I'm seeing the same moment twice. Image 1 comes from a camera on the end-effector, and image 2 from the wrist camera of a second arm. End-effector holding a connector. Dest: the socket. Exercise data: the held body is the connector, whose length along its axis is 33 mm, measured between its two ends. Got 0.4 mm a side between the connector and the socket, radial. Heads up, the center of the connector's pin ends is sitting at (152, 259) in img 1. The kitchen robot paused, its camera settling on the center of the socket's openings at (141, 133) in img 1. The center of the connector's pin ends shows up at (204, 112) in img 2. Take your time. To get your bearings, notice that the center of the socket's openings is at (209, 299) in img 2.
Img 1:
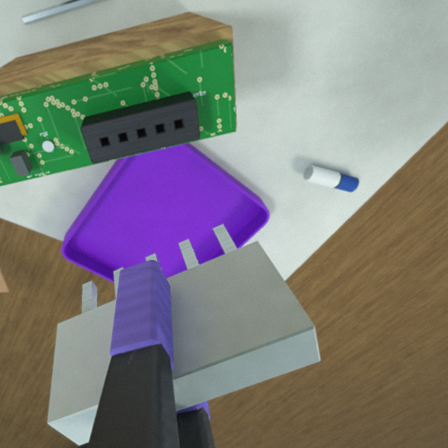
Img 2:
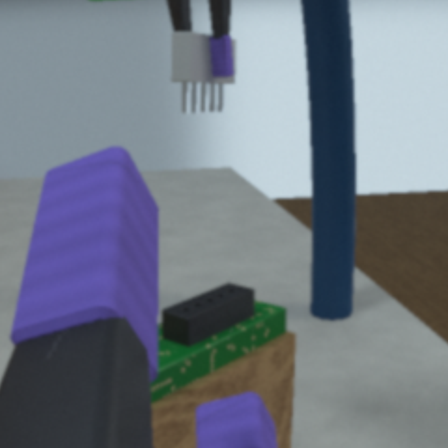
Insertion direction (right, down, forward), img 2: [0.04, 0.97, 0.24]
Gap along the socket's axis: 85.0 mm
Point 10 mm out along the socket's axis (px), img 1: (142, 141)

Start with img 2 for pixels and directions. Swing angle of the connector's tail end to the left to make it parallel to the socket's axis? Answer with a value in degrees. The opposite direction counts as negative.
3

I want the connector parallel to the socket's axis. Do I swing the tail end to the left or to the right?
Left
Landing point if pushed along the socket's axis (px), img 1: (139, 133)
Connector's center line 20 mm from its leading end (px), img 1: (167, 326)

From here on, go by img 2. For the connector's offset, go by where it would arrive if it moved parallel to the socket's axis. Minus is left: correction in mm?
0.7 mm

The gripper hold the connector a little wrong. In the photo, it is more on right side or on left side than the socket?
Left side

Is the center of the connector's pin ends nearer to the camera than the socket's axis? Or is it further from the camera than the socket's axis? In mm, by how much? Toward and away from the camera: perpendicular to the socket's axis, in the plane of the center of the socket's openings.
0.8 mm nearer

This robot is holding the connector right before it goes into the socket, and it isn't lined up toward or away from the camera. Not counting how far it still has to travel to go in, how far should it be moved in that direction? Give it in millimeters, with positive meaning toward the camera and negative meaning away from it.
-0.8 mm
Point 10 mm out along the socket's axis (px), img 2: (209, 278)
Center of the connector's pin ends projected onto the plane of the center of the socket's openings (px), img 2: (208, 299)
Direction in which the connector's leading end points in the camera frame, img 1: [-0.13, -0.61, 0.78]

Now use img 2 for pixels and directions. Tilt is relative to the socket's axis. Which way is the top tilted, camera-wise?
Away from the camera.

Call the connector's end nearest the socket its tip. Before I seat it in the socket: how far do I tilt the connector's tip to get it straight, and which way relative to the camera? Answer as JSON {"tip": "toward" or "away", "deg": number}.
{"tip": "away", "deg": 3}
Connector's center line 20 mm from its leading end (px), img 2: (205, 66)

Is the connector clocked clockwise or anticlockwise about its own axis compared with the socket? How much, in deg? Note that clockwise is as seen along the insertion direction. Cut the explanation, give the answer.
11 deg anticlockwise

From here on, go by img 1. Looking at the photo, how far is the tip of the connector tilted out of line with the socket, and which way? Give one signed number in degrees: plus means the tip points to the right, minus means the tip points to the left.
-4°

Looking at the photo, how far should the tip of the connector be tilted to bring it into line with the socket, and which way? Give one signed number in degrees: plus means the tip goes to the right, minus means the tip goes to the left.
4°
